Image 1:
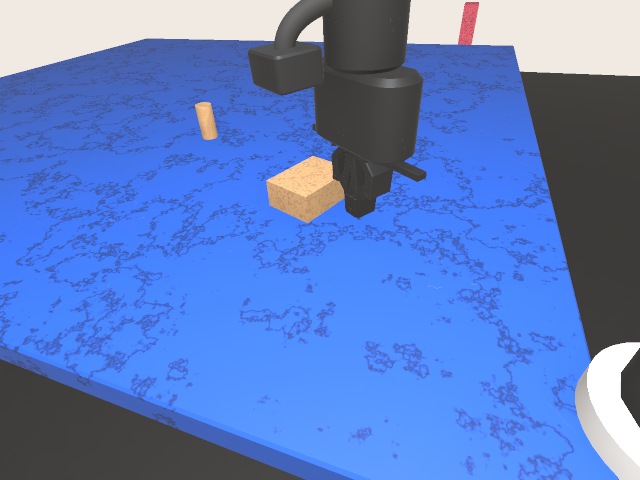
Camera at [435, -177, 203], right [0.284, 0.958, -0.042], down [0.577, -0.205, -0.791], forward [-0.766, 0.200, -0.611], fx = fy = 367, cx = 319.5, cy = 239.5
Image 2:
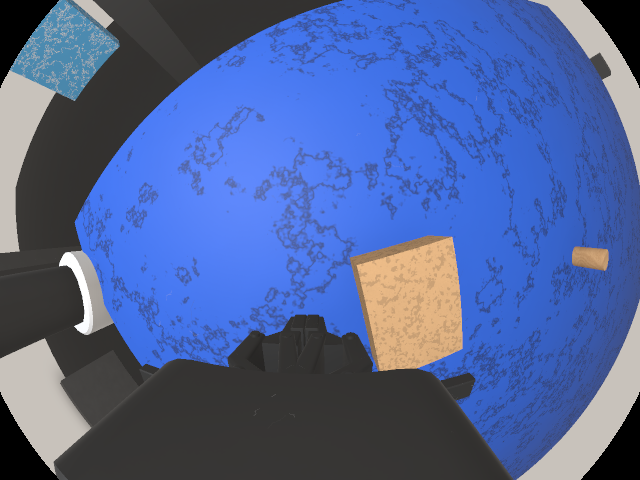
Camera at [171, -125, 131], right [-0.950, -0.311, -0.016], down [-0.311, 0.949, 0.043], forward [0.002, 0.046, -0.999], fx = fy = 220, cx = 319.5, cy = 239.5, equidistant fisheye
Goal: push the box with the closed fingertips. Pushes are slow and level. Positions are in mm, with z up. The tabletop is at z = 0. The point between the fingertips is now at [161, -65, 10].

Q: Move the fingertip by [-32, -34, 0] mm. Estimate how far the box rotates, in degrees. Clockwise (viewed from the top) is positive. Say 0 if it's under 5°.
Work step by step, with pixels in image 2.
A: The push goes from [307, 332] to [377, 297].
In image 2, it goes mostly right.
The center of mass is at [409, 306].
The push's line passes above the center of mass.
Pushing right, above the center of mass, turns it clockwise.
Answer: 17
